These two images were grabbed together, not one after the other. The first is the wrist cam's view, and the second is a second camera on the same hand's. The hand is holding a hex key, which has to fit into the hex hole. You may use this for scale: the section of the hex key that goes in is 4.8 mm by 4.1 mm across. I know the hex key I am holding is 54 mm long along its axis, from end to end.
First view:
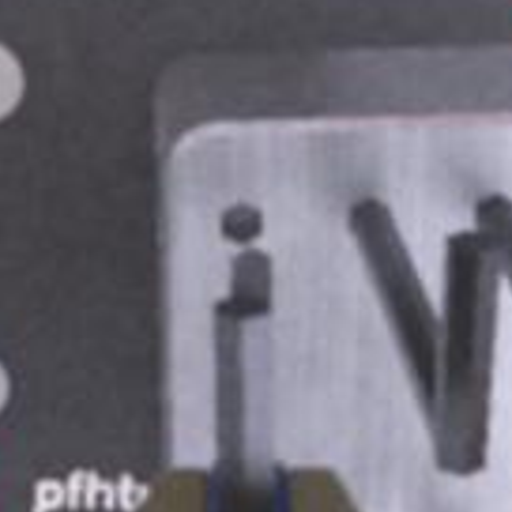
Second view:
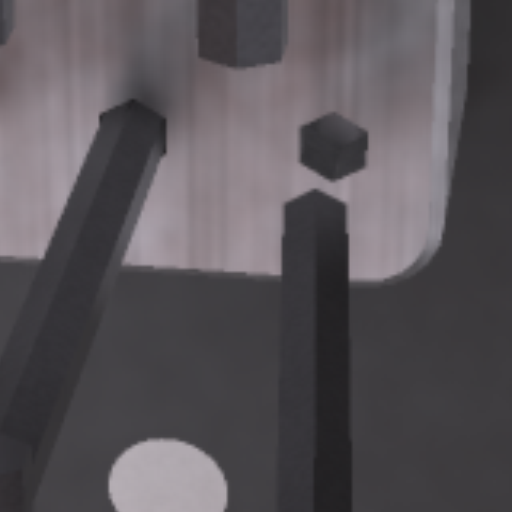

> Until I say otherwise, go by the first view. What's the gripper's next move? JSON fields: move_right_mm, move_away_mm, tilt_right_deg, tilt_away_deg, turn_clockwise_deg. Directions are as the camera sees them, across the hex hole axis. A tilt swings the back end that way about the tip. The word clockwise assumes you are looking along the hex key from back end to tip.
{"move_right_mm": 0.0, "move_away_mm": 0.0, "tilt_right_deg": 6, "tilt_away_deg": 4, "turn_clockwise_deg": 1}
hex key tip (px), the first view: [252, 266]
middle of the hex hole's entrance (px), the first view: [242, 224]
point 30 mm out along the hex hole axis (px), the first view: [274, 357]
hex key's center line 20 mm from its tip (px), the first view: [250, 350]
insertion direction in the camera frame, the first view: [-0.13, -0.43, 0.89]
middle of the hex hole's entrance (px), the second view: [333, 147]
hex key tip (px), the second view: [315, 218]
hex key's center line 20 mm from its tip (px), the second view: [314, 388]
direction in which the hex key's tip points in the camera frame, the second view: [0.00, -0.54, 0.84]
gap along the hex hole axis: 10.6 mm
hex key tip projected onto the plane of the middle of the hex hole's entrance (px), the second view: [333, 147]
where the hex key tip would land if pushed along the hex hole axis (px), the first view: [242, 224]
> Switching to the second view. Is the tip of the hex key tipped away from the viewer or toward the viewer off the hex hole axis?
toward
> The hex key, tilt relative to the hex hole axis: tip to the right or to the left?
left
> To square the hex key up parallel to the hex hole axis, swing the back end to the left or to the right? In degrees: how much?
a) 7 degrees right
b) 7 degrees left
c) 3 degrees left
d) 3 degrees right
b
